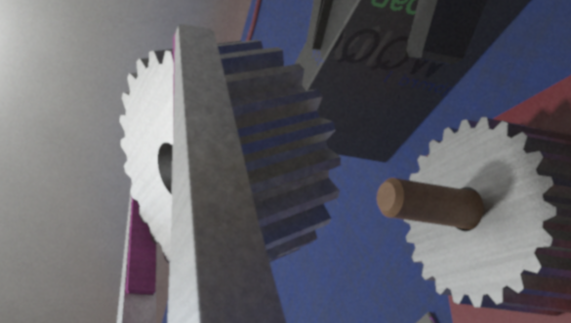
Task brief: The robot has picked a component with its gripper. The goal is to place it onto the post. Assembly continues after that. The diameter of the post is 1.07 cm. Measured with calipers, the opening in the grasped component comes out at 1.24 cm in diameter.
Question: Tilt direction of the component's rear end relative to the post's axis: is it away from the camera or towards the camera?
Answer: towards

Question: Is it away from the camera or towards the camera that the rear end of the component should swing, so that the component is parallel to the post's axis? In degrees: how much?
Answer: away, 21 deg

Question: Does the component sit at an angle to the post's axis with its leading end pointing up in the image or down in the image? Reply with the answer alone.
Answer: up

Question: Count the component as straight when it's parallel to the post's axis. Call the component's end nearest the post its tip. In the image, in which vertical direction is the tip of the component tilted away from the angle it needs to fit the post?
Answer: Up

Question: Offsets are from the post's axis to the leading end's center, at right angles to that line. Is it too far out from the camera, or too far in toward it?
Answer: Too far in toward the camera, 6.6 mm.

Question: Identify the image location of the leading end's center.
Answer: (254, 147)

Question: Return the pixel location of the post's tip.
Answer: (385, 196)

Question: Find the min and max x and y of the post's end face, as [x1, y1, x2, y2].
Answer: [376, 182, 395, 211]

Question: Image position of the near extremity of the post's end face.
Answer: (394, 198)

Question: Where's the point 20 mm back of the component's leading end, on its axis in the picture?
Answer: (184, 166)

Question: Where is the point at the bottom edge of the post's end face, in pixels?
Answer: (383, 211)

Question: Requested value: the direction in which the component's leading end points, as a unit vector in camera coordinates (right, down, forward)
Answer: [0.85, -0.20, 0.48]

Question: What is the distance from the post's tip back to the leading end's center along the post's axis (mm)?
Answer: 40.6 mm

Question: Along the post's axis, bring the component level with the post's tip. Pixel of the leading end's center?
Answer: (405, 172)

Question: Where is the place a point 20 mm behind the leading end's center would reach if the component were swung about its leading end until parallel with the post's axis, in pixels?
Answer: (173, 134)
